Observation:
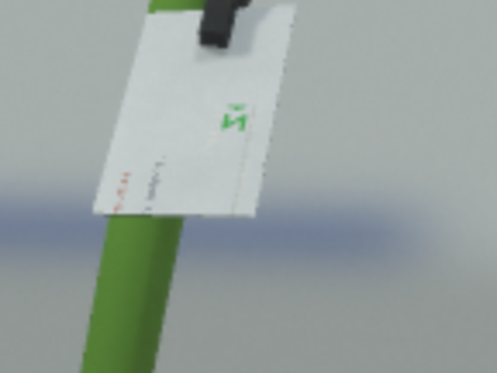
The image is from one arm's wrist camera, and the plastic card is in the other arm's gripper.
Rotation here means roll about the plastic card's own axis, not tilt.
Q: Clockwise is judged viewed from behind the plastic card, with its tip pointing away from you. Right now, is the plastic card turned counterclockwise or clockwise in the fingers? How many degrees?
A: Clockwise, 9°
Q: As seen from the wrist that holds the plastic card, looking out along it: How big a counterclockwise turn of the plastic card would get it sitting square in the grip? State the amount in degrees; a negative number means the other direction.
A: 9
